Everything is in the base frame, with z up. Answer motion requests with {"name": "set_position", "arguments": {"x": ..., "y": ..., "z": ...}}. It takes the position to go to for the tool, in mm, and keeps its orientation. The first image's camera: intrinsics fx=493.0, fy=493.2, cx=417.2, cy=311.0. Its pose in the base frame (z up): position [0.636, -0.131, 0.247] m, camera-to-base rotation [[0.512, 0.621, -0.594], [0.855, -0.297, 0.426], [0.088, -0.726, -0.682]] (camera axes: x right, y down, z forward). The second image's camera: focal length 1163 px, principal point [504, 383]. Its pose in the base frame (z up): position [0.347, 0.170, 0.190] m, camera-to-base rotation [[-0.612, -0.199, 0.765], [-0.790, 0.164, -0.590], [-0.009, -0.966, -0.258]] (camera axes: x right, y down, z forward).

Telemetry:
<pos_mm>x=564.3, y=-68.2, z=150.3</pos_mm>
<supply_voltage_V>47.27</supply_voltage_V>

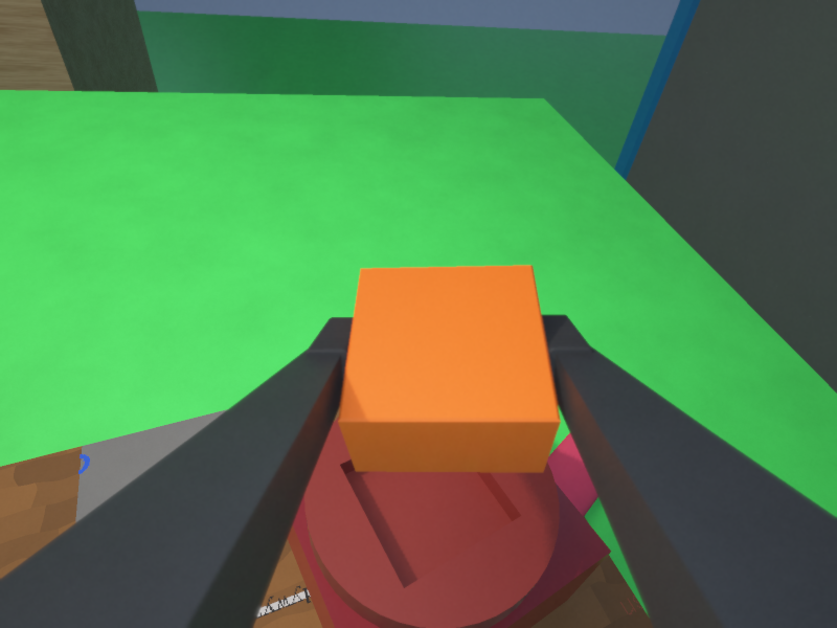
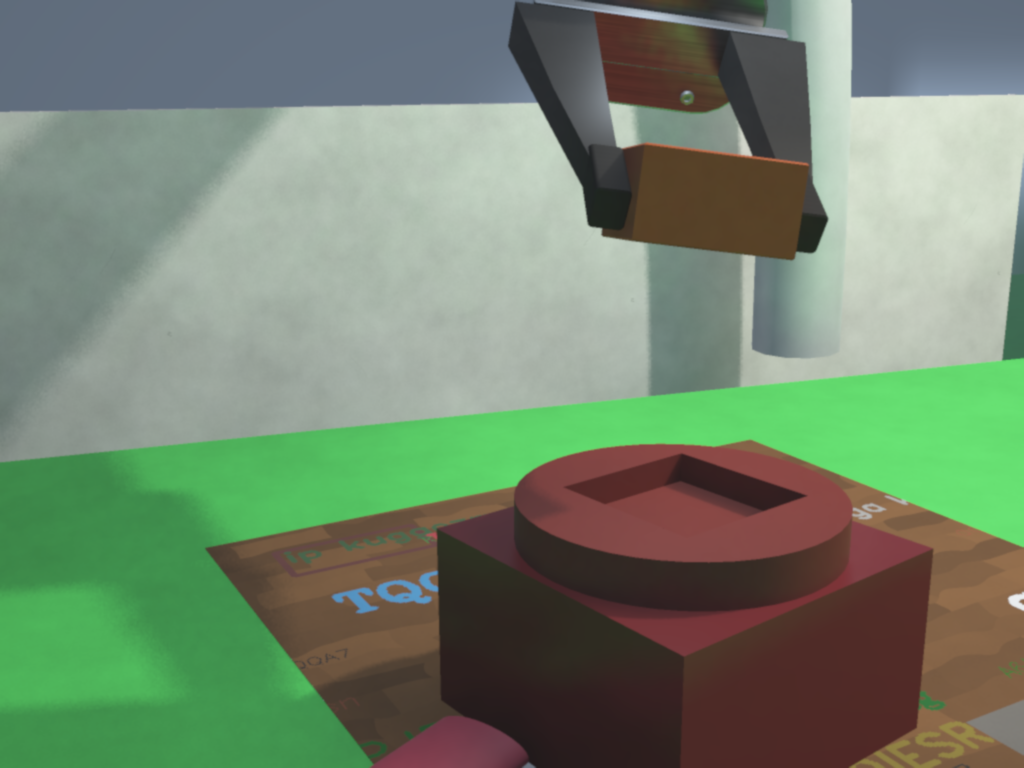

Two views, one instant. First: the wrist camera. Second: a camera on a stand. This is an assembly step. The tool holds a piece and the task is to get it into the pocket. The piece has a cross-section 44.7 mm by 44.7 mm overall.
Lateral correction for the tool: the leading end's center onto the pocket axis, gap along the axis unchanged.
{"name": "set_position", "arguments": {"x": 558.5, "y": -62.0, "z": 150.3}}
